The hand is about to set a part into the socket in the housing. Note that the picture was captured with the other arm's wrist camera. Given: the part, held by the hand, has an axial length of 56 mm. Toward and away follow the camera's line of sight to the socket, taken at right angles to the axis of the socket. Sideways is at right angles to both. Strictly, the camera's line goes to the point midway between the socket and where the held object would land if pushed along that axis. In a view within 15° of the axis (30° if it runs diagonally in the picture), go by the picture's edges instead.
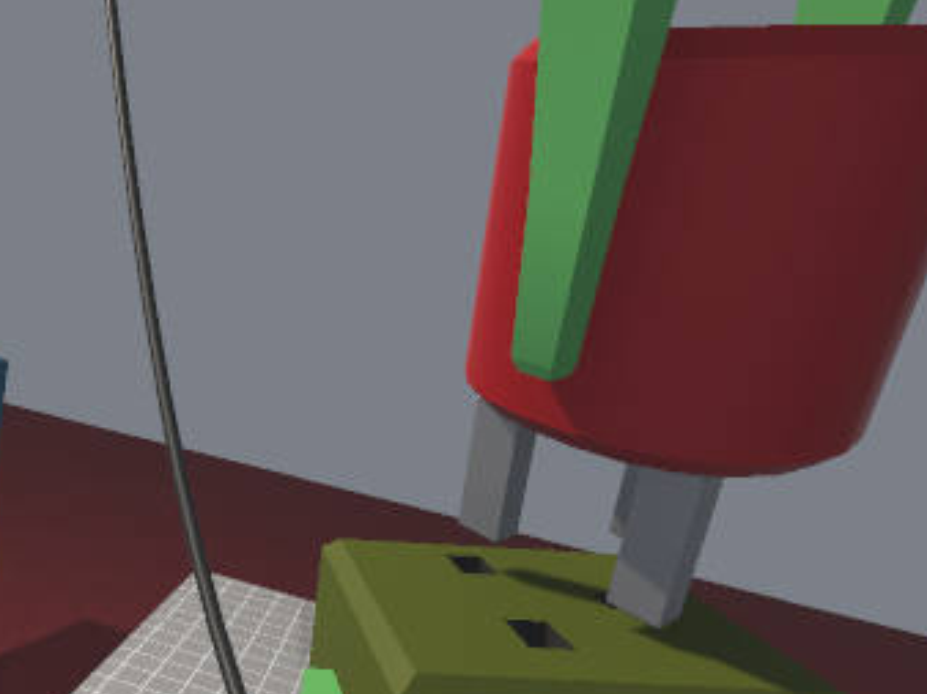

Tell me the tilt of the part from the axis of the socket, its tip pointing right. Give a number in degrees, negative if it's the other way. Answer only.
-2
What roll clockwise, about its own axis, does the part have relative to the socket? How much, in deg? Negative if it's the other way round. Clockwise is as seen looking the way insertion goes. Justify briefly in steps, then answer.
Across its tip, its midline runs from [515, 504] to [715, 600]
Matched to the socket, that would run from [561, 497] to [661, 611]
So it's rolled about 31° counterclockwise
Answer: -31
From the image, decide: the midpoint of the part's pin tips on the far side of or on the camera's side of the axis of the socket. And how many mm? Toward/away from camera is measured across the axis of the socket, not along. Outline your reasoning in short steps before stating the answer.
Tip at [605, 547], socket at [577, 599]
Gap along the axis ≈ 5.2 mm
Pushed straight in, it lands at [597, 585]
Its miss has a component of 17.8 px away from the camera
Scale that way ≈ 2.47 px/mm
Offset = 17.8 / 2.47 = 7.2 mm
Answer: 7.2 mm to the far side
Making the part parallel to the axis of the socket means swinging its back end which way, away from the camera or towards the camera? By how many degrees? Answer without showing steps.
12° away
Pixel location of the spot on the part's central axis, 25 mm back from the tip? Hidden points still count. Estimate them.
[655, 355]
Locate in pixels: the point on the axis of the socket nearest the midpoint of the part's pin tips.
[585, 559]
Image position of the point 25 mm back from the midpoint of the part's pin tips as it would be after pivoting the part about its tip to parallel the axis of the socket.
[648, 347]
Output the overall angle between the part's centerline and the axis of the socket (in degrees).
12
